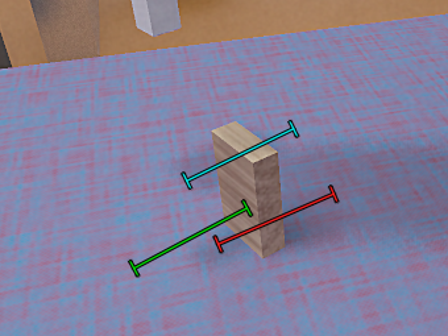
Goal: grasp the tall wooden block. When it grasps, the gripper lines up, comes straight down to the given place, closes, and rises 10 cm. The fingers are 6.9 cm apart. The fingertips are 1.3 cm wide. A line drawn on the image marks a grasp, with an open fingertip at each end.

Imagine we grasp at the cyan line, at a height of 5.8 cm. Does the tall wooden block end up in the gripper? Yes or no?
Yes
